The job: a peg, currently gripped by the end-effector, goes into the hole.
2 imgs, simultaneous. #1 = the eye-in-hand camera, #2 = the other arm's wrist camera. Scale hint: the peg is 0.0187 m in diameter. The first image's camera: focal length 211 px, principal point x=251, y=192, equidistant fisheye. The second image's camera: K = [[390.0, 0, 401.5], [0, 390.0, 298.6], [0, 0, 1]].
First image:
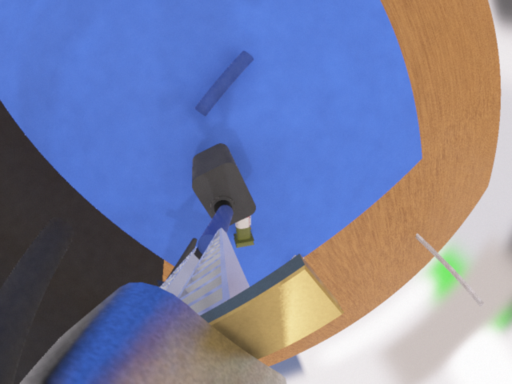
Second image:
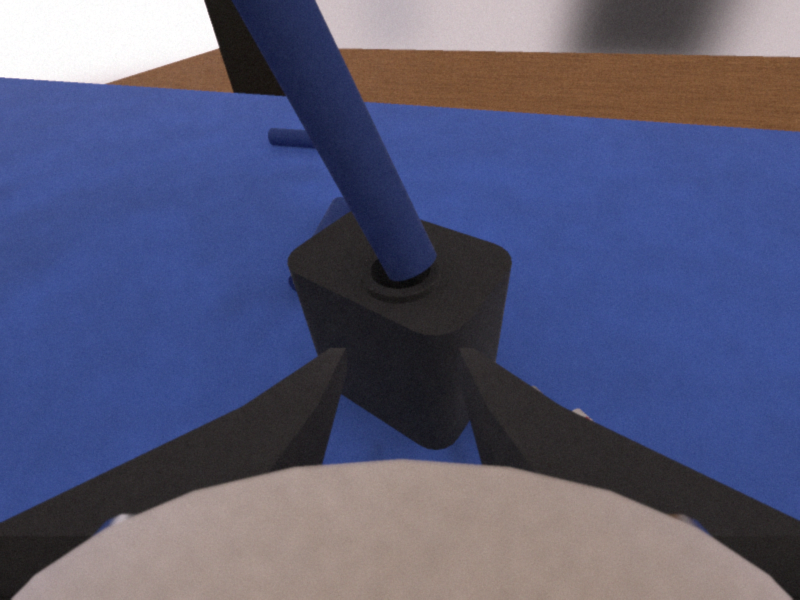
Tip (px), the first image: x=225, y=212
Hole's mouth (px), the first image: x=222, y=207
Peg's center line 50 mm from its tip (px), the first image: x=219, y=226
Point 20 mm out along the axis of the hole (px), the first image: x=225, y=217
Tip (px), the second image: x=411, y=264
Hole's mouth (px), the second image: x=400, y=269
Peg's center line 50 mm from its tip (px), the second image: x=339, y=125
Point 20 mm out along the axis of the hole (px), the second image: x=396, y=221
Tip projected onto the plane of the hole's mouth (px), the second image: x=412, y=273
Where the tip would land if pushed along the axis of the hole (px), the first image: x=224, y=210
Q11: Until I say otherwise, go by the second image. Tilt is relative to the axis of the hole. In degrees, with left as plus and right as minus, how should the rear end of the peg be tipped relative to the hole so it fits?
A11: -22°
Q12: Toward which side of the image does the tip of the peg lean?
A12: Right
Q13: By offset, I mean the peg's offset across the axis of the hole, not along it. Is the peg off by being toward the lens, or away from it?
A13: Toward the lens, 3.0 mm.
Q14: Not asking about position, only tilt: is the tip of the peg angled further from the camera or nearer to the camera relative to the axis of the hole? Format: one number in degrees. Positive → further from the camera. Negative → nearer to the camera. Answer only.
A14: -12
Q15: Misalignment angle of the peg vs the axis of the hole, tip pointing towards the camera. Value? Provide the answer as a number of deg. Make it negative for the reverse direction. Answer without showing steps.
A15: 12
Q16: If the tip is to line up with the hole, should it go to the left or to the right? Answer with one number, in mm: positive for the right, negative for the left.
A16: -4.3
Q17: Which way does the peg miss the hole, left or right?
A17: right
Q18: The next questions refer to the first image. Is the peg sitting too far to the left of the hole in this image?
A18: No
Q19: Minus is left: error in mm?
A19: 1.6 mm
